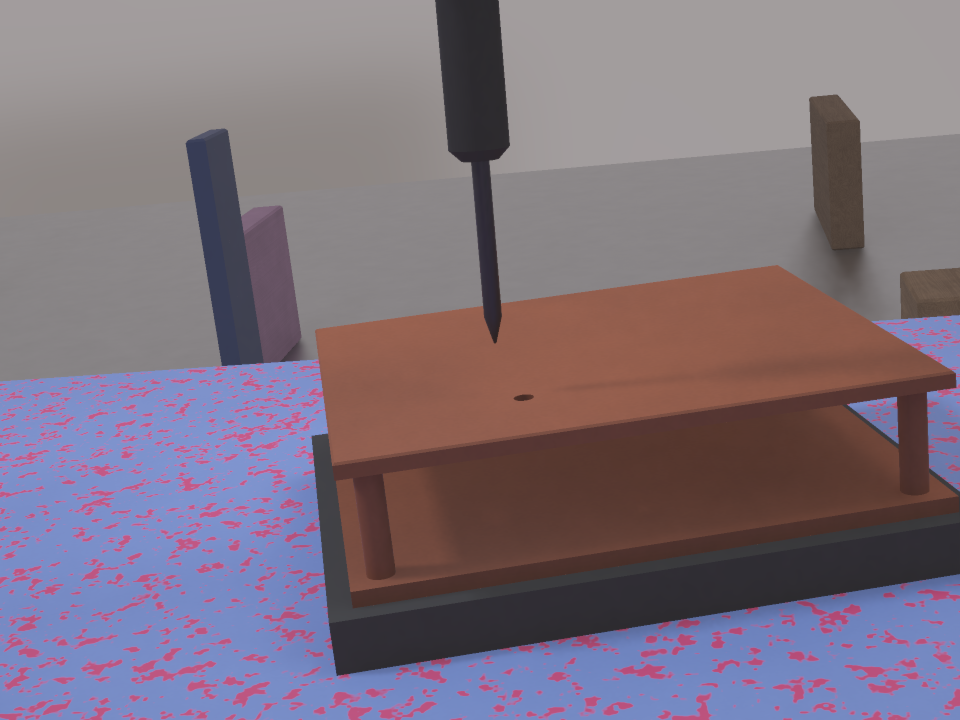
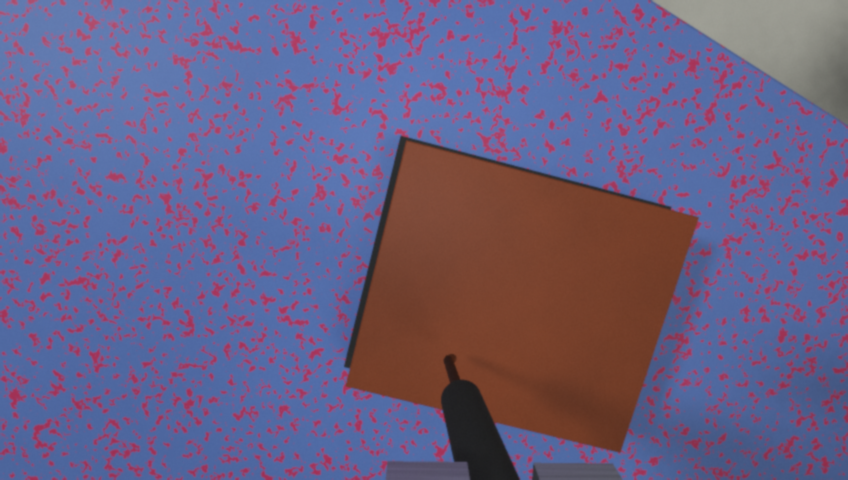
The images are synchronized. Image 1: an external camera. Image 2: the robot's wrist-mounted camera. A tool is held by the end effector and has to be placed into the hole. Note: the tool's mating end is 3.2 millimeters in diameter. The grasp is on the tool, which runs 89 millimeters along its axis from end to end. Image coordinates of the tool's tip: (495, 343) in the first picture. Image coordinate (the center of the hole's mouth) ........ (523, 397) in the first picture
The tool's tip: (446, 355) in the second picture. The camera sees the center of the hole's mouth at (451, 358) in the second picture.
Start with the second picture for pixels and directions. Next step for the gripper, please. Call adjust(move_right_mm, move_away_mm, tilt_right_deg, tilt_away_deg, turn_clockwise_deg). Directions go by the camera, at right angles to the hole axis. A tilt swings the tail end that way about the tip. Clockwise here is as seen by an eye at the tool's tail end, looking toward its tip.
adjust(1.5, 5.1, -3, 2, 0)
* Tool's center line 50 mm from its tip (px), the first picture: (471, 54)
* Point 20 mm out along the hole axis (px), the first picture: (512, 287)
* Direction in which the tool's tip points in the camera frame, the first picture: [0.08, 0.97, 0.22]
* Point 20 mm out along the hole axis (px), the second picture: (456, 382)
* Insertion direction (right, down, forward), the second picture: [0.00, -0.12, 0.99]
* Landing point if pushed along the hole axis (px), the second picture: (444, 346)
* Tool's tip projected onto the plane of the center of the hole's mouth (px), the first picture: (500, 394)
